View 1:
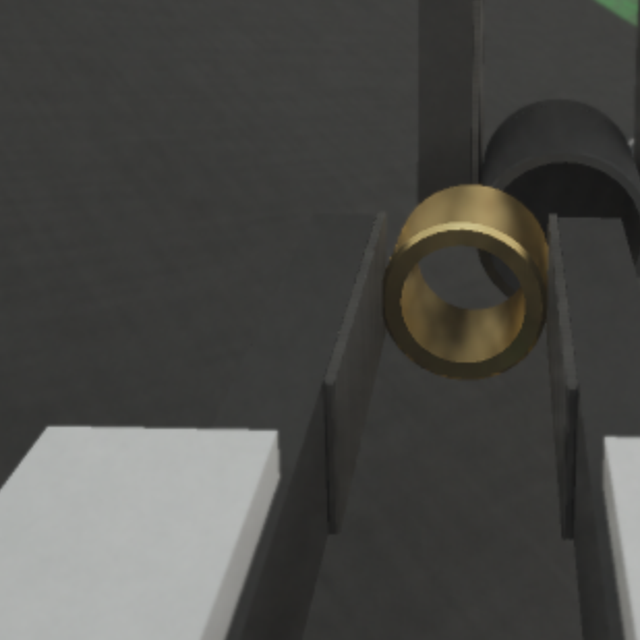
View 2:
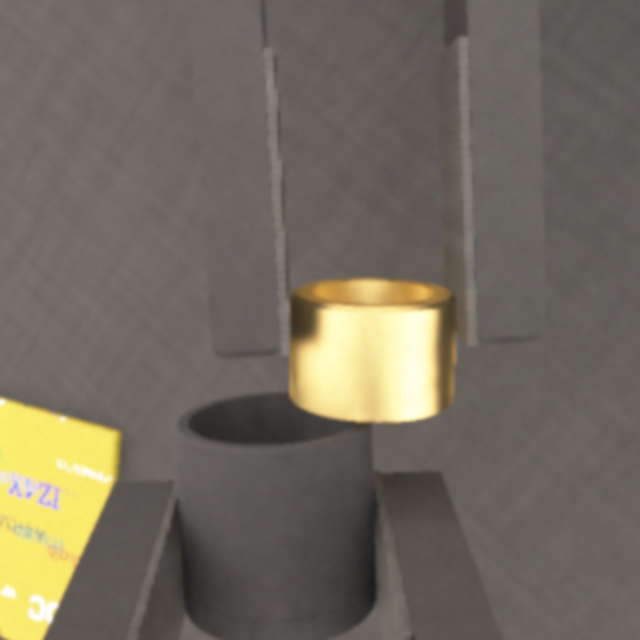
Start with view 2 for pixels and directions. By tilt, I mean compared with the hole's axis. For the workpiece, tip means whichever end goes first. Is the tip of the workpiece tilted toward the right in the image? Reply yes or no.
no
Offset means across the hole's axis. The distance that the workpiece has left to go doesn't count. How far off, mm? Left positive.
-13.1 mm
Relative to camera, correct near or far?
Near
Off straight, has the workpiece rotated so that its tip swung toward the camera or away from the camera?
Away from the camera
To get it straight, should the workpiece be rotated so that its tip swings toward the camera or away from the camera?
Toward the camera
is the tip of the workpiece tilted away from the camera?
yes
